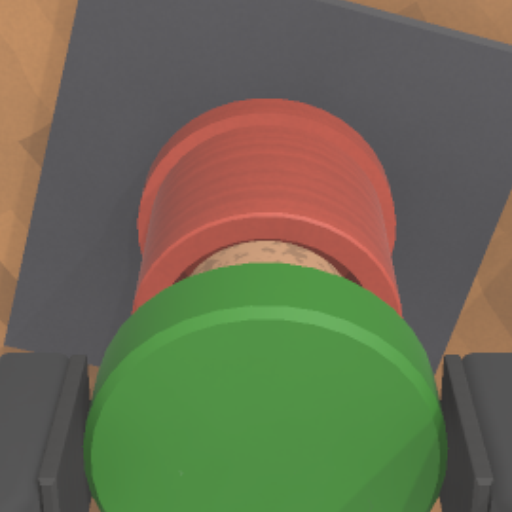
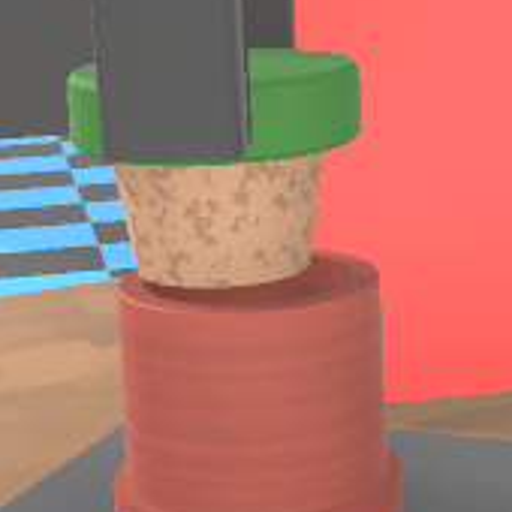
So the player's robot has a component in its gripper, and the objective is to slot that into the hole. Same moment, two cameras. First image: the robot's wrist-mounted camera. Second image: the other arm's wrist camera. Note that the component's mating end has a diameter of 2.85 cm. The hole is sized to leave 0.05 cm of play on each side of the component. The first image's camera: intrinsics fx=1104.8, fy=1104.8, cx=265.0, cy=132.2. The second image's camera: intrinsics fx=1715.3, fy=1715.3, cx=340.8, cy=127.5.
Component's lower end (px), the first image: (265, 320)

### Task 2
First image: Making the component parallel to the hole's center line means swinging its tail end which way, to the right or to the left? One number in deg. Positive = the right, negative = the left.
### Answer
0.0
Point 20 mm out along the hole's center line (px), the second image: (242, 135)

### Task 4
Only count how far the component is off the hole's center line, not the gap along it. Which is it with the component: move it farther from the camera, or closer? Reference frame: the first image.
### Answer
Move it farther from the camera, 3.4 mm.
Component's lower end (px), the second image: (223, 265)
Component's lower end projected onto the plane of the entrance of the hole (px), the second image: (224, 277)
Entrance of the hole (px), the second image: (248, 277)
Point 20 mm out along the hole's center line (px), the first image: (267, 431)
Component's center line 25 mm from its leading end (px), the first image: (265, 446)
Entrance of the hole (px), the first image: (266, 334)
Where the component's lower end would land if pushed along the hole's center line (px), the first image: (265, 312)

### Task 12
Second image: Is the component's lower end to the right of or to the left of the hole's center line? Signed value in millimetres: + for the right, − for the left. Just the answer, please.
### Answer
-3.4

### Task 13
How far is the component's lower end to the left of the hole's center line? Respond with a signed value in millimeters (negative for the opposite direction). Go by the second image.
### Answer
+3.4

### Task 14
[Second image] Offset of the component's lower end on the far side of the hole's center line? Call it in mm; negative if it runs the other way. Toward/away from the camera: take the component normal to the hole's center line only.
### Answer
+0.4
